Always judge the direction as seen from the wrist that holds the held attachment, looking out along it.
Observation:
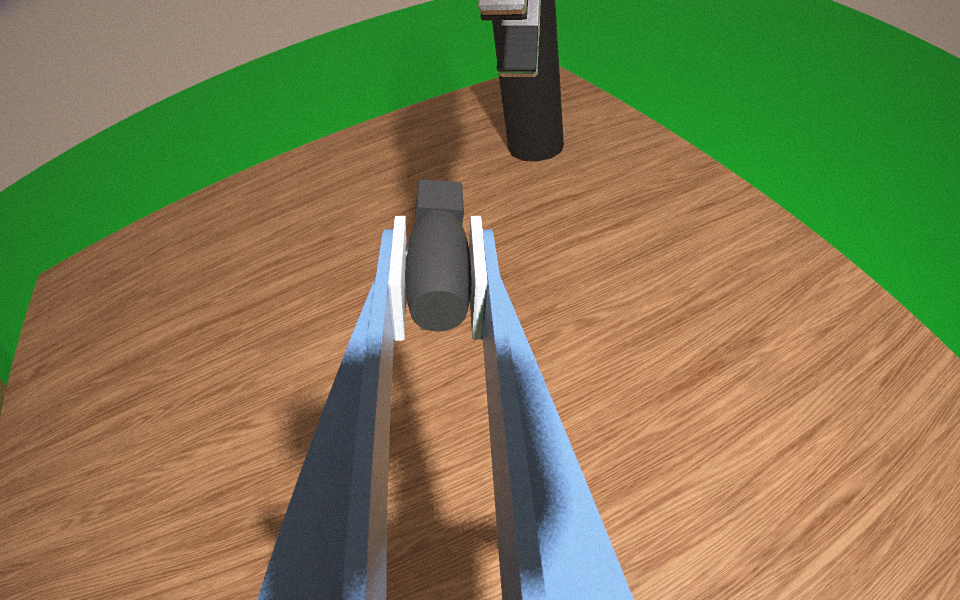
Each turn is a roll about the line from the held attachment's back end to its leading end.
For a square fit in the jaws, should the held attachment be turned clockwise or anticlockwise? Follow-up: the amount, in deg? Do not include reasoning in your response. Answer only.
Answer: Anticlockwise, 5°
